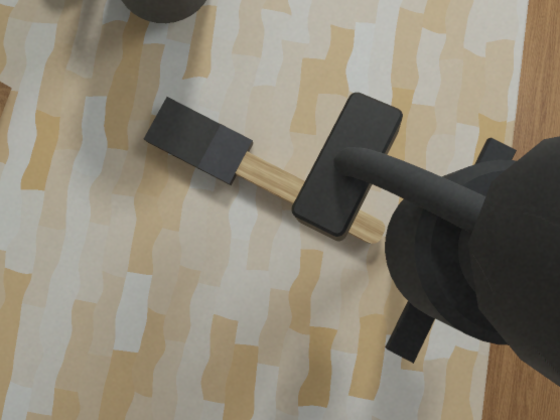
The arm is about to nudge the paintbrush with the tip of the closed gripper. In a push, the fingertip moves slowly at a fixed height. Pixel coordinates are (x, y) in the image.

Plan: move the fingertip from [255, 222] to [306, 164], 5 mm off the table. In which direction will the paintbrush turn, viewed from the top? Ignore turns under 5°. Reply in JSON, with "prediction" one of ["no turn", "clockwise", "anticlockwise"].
{"prediction": "anticlockwise"}
